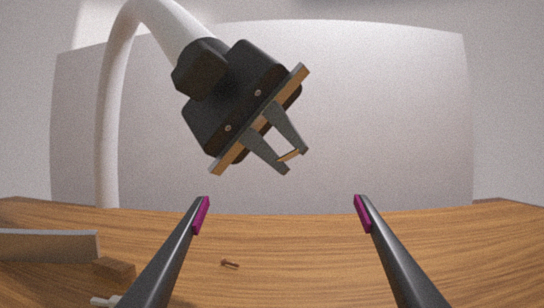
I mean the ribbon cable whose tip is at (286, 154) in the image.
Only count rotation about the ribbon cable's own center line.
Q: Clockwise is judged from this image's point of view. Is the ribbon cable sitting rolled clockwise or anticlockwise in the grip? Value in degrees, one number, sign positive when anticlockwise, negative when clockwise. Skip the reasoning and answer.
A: -18.4
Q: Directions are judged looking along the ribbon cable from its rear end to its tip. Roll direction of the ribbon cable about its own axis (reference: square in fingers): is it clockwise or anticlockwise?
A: anticlockwise
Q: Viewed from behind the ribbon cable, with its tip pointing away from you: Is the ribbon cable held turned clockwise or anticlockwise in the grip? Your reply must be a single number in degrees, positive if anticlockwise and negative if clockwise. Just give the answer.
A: 18.4
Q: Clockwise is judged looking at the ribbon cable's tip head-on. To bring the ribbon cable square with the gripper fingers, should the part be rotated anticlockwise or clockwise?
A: anticlockwise
